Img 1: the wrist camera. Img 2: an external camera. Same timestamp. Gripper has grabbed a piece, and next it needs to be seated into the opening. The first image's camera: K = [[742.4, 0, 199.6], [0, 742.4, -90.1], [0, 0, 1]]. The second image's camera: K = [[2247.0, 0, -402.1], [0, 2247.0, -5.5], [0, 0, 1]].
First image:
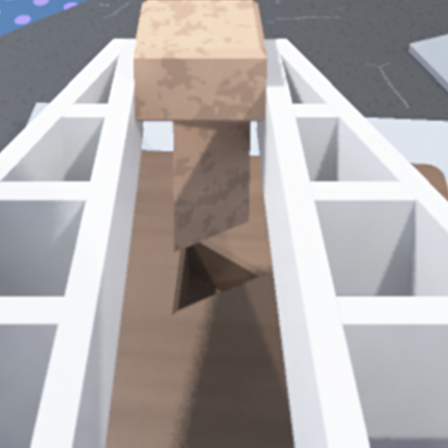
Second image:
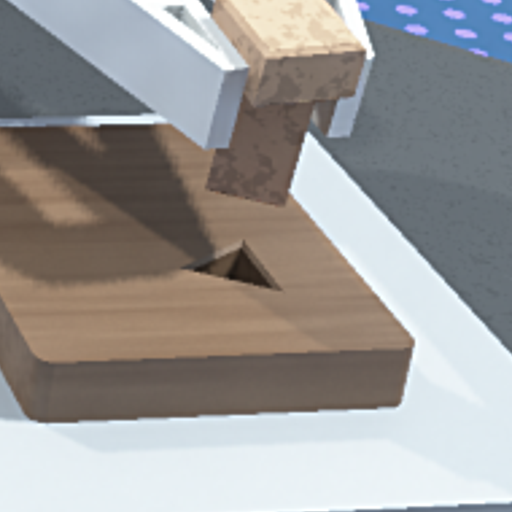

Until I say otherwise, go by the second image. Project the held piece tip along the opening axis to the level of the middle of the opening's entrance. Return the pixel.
[232, 257]
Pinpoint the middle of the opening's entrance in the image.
[235, 266]
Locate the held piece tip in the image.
[245, 188]
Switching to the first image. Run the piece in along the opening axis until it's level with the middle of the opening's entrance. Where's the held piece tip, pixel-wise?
[201, 284]
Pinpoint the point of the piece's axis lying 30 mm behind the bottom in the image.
[200, 61]
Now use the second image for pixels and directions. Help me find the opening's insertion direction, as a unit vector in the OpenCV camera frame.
[-0.04, 0.91, 0.41]
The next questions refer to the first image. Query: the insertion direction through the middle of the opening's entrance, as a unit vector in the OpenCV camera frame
[0.02, 0.90, 0.44]
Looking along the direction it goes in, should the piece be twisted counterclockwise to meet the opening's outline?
No.
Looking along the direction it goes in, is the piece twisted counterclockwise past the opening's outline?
Yes.
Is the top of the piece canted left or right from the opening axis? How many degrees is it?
right, 1°
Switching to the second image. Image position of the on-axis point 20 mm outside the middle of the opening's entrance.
[253, 167]
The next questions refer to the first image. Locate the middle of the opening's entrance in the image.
[207, 269]
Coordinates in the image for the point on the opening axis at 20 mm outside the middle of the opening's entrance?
[205, 186]
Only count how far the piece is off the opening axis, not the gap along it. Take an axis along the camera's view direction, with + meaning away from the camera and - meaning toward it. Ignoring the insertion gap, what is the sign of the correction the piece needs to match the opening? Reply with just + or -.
+
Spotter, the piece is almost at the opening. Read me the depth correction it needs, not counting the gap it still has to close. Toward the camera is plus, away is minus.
-2.9 mm
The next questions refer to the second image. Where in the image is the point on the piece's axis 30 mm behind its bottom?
[283, 49]
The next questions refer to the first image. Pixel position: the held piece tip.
[200, 225]
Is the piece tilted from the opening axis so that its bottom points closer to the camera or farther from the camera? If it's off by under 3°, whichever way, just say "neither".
closer
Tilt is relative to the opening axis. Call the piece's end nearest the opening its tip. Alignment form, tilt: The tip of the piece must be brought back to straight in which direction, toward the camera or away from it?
The tip must be brought back 9° away from the camera.
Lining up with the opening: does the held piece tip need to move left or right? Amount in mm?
right, 1.1 mm
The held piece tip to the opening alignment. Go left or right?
right
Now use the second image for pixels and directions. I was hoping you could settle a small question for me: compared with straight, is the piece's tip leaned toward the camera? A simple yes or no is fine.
No
